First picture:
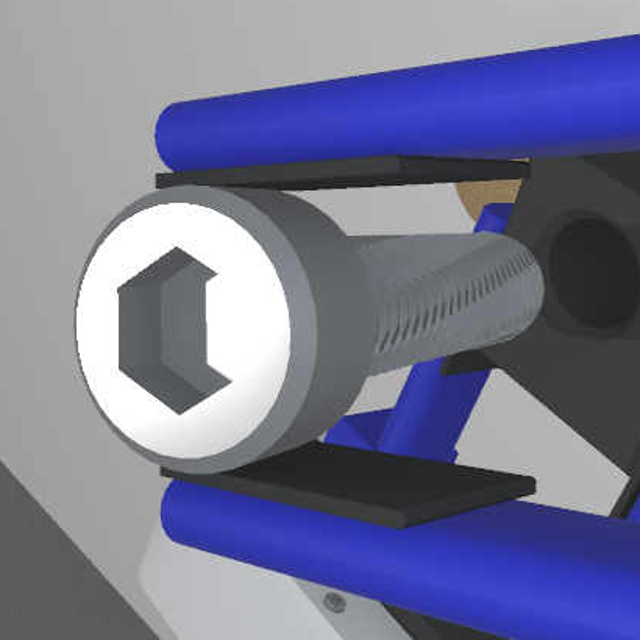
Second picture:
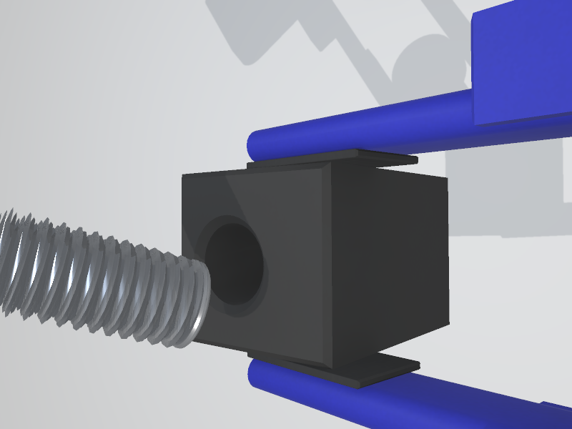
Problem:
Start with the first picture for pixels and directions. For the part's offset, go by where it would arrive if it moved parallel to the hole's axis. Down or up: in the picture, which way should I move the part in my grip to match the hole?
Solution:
down
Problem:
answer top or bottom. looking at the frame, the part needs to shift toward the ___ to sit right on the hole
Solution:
bottom
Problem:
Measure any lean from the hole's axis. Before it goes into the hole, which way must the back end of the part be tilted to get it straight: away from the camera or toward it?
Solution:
The back end must be tilted 26° away from the camera.
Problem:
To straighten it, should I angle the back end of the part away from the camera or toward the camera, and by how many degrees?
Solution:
Away from the camera, 26 degrees
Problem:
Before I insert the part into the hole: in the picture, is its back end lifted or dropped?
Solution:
Lifted
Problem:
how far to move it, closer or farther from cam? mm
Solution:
closer, 8.3 mm
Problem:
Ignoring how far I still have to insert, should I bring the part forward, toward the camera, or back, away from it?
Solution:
I should bring it forward.
